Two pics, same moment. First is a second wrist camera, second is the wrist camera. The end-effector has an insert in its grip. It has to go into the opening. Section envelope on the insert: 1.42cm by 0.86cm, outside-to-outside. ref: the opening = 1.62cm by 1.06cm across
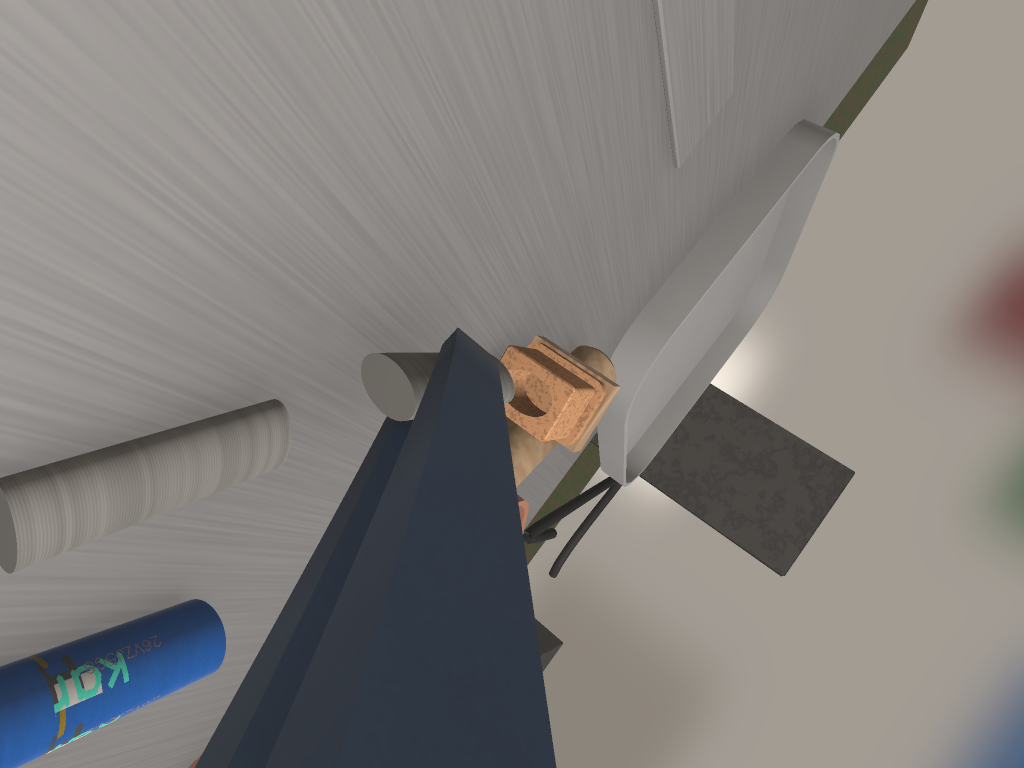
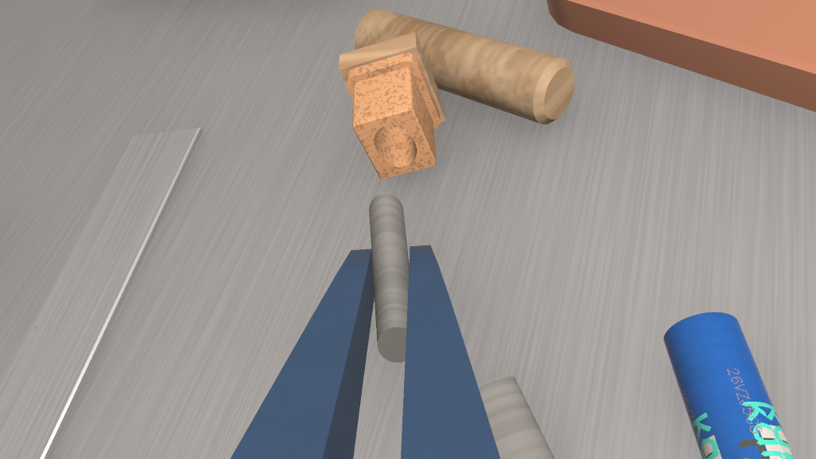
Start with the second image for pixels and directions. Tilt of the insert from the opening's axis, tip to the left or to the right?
left

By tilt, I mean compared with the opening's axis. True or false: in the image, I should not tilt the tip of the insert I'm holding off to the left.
True

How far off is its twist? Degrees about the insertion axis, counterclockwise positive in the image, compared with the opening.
-14.9

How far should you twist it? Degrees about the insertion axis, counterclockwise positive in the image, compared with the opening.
+14.9

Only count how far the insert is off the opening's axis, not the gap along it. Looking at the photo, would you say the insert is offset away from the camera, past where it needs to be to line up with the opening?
Yes

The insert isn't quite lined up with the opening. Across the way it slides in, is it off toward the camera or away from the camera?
away

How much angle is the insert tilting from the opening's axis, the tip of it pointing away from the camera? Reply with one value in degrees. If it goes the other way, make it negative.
2.5

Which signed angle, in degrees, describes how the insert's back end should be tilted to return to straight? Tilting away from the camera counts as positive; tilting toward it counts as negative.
+2.5°

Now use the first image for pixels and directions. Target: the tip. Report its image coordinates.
[491, 377]

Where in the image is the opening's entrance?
[525, 392]

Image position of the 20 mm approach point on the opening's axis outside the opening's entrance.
[490, 392]

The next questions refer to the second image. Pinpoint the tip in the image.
[386, 212]

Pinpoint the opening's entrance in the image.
[395, 146]

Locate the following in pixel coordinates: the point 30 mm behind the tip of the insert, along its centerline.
[394, 310]

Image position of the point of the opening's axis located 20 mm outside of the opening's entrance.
[397, 202]

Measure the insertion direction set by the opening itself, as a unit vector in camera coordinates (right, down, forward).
[-0.03, -0.78, 0.63]

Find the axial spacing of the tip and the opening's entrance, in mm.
21 mm

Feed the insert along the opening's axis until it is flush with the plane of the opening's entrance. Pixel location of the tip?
[385, 152]

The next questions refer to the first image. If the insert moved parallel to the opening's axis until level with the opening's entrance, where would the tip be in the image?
[528, 379]
